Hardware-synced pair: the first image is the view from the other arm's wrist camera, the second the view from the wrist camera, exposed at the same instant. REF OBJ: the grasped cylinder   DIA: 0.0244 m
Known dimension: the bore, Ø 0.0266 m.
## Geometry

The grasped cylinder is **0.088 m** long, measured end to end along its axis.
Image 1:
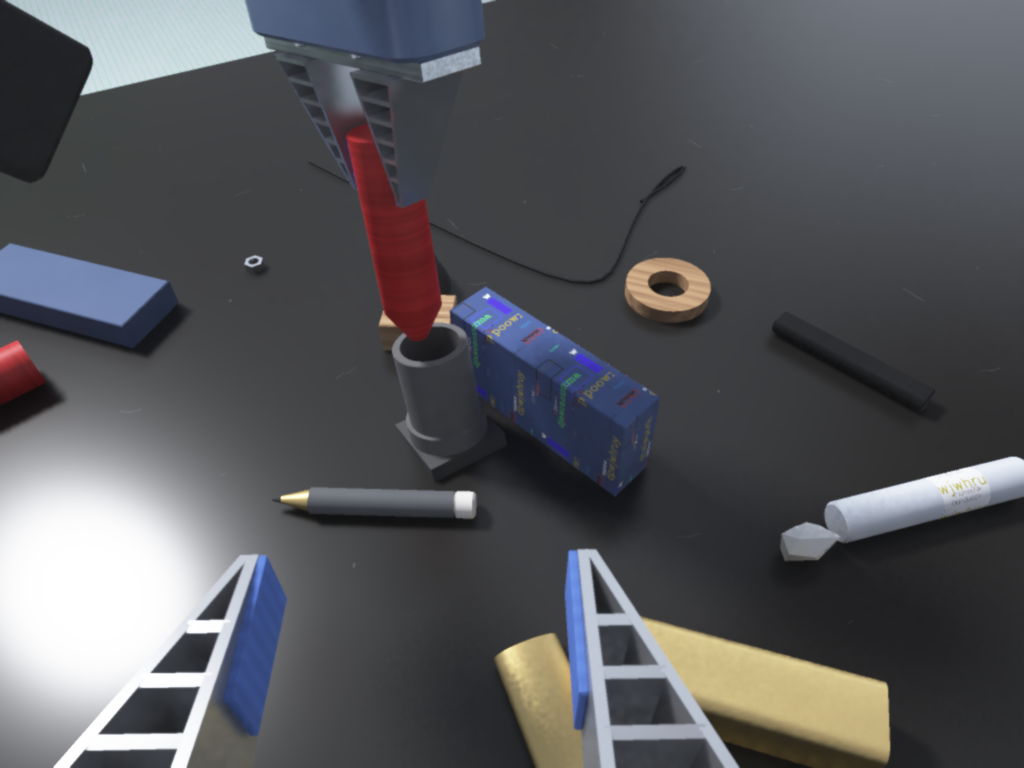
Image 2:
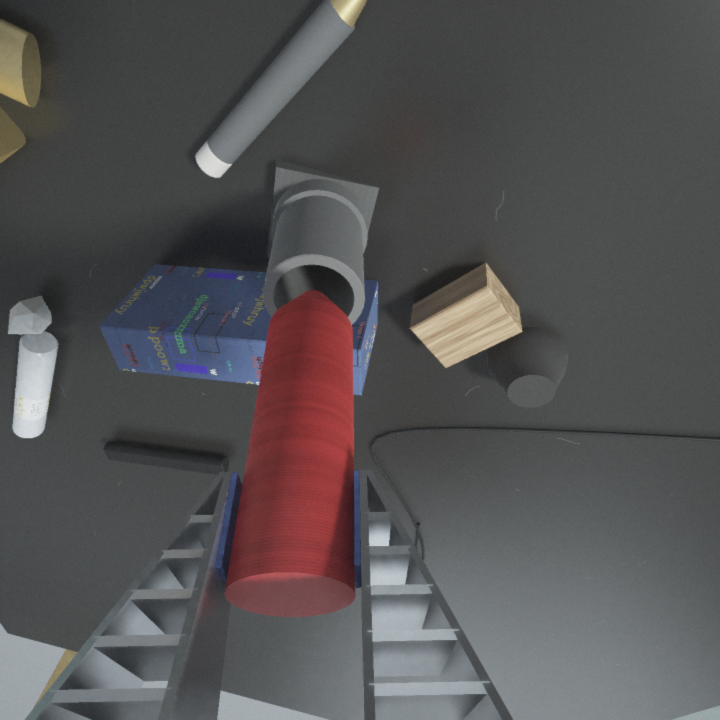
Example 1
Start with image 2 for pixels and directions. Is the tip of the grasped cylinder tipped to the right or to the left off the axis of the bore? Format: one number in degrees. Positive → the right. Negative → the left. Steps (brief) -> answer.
Tip at (313, 300)
50 mm back along its center line: (303, 432)
If it were straight, that would be at (302, 426)
The difference has a component of 1.3 px to the right
At about 4.19 px/mm, that's 1.3 / 4.19 = 0.3 mm
Its back end leans asin(0.3 / 50) = 0° that way
Answer: 0
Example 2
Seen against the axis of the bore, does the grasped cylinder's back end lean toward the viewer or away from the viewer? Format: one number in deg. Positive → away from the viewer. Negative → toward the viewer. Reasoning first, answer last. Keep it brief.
If it were straight, the grasped cylinder would be seen about 37° from end-on
It's seen about 39° from end-on
Its back end leans 39 - 37 = 2° away from the viewer, so its tip points toward the viewer
Answer: 2
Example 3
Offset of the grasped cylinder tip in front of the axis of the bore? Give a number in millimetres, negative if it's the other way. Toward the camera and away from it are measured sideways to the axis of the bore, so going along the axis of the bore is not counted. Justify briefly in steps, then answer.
Image 2: tip at (313, 300), bore at (314, 299)
Image 1: tip at (418, 335), bore at (429, 343)
Let g be the gap along the axis, d the offset away from image 2's camera, and s the offset to the right in image 2
s ≈ -0.2 mm
In image 2 it looks 0.3 mm out along the axis: 0.6 g + 0.8 d = 0.3
In image 1 it looks -3.9 mm across the axis (right is positive): 0.91 d - 0.41 s = -3.9
Solving: g = 6.3 mm, d = -4.4 mm
Answer: 4.4
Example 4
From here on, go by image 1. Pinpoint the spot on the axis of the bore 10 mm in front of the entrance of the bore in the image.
(425, 324)
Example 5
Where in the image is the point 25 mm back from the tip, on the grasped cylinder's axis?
(408, 284)
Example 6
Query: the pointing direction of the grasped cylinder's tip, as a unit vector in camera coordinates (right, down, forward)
[0.08, 0.80, 0.59]
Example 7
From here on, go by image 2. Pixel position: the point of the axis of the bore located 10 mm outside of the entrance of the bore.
(312, 318)
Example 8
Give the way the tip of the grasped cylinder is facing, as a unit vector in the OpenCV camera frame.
[-0.02, -0.72, 0.69]
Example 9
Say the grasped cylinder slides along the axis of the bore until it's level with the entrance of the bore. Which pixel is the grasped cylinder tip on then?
(314, 288)
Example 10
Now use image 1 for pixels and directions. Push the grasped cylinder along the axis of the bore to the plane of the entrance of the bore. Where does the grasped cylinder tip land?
(421, 347)
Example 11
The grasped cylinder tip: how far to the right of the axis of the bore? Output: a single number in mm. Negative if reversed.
-4.0
